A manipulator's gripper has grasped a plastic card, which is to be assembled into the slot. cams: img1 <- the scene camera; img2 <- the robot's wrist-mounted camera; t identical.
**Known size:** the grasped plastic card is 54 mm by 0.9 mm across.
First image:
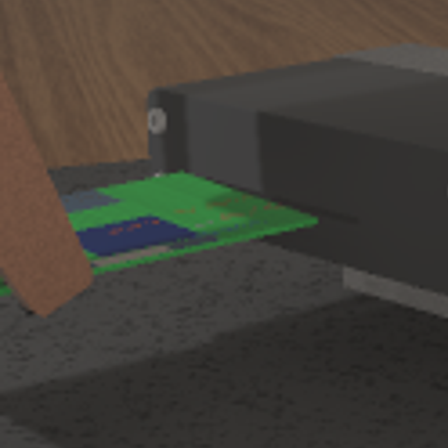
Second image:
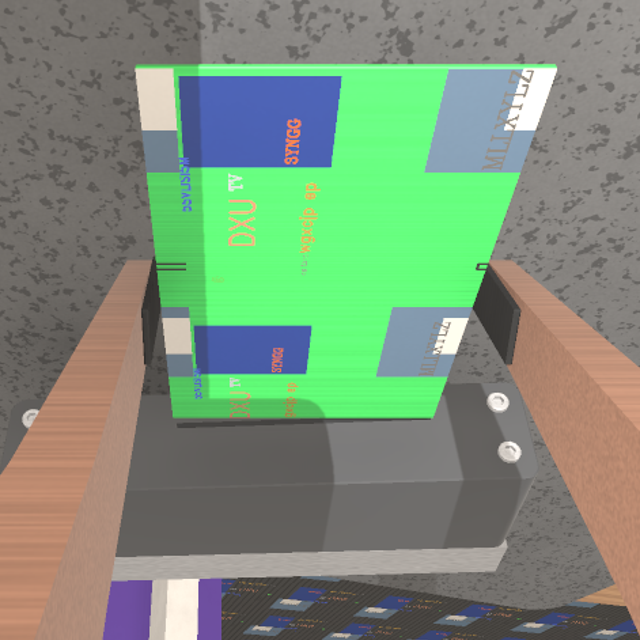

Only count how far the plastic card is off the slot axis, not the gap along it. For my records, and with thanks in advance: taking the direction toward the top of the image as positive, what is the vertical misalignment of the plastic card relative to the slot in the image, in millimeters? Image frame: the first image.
+1.6 mm
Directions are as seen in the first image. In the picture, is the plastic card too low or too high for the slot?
It's too high in the picture.
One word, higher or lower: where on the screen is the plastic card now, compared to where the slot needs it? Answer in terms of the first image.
higher
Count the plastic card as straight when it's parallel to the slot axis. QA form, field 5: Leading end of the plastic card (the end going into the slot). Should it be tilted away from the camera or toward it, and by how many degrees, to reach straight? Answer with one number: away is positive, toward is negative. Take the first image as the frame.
4.2°
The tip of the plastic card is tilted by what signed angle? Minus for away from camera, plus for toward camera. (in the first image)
+4.2°
